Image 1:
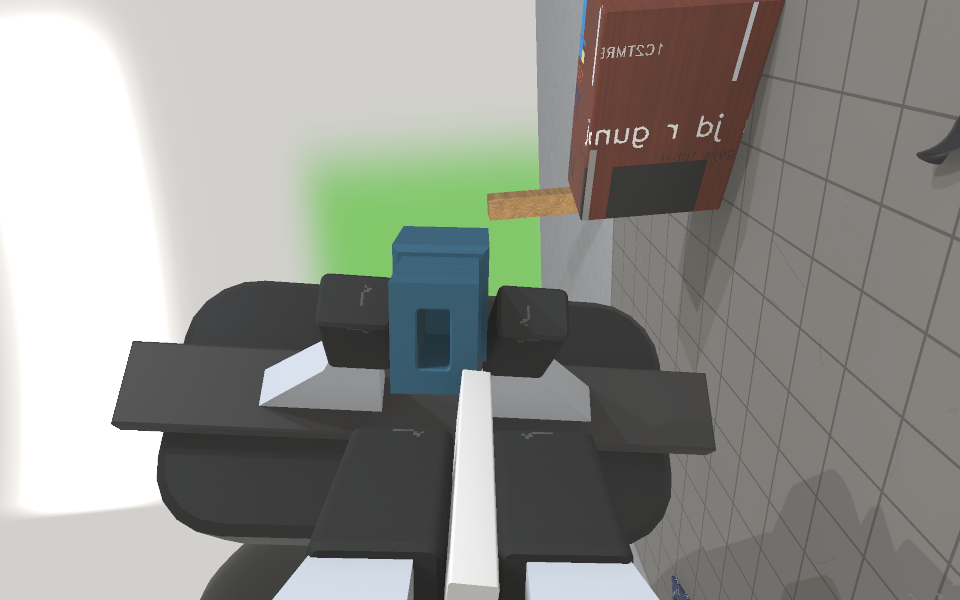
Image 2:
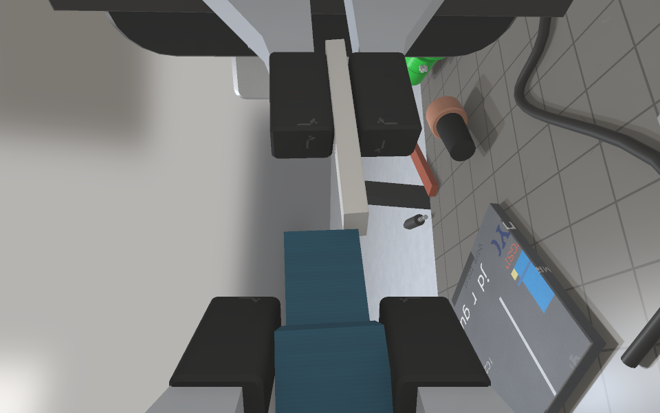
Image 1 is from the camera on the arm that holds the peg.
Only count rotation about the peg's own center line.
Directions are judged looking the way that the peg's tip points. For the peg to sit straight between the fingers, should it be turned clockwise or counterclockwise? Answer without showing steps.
Counterclockwise
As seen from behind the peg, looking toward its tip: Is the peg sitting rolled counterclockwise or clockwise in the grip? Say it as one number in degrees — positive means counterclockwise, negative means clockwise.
-5
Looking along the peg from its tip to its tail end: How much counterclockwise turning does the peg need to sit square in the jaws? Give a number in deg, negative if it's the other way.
-5
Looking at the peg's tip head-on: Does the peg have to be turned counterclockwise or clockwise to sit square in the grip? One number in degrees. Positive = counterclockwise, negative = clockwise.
-5
